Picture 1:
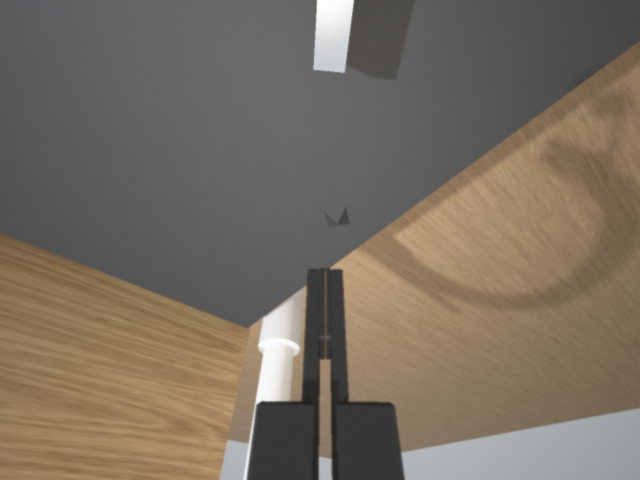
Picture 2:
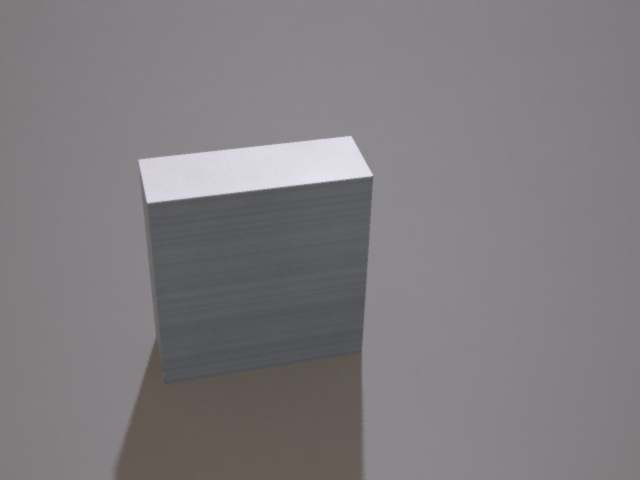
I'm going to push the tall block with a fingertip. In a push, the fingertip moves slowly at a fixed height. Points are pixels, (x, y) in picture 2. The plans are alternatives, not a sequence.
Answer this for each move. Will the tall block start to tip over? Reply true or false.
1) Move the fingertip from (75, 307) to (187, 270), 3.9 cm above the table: false
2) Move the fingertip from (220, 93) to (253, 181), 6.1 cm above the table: true
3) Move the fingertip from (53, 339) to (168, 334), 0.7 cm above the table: false
